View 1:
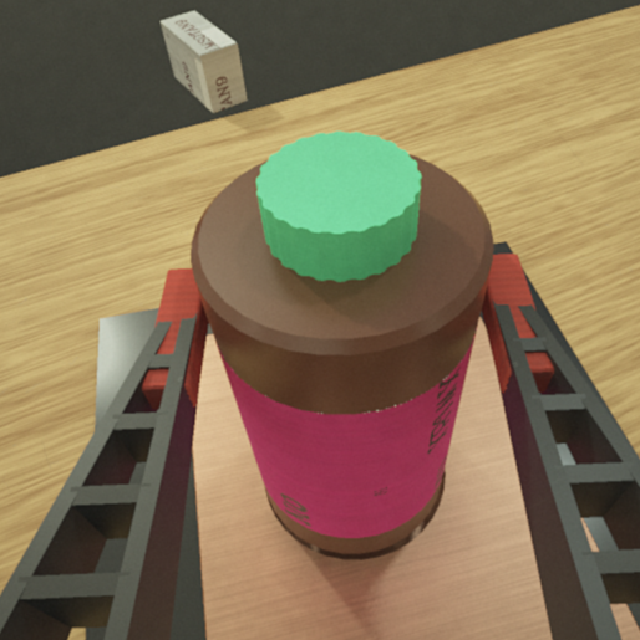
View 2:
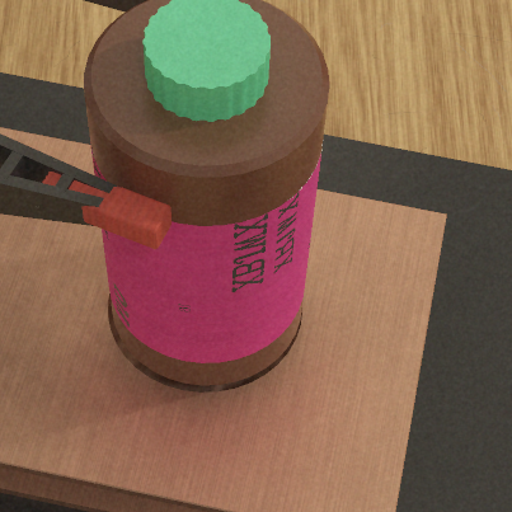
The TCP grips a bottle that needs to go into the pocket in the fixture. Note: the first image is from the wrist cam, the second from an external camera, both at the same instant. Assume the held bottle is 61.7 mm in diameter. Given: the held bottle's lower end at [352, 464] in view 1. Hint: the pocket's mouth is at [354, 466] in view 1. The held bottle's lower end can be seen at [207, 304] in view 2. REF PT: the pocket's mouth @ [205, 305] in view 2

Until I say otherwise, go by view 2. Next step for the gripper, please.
It's lined up and straight, so slide it straight in.
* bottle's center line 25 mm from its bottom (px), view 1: [350, 430]
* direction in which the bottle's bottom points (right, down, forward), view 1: [0.03, 0.64, 0.77]
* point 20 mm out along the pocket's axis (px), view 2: [205, 272]
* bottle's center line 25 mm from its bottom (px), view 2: [207, 262]
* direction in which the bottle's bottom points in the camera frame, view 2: [-0.04, 0.49, 0.87]
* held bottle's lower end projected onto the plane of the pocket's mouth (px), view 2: [207, 304]
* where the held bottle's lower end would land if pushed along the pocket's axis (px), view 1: [352, 465]
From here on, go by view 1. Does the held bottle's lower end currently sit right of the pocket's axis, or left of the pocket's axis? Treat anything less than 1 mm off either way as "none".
none
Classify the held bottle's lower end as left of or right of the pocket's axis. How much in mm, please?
left, 0.6 mm
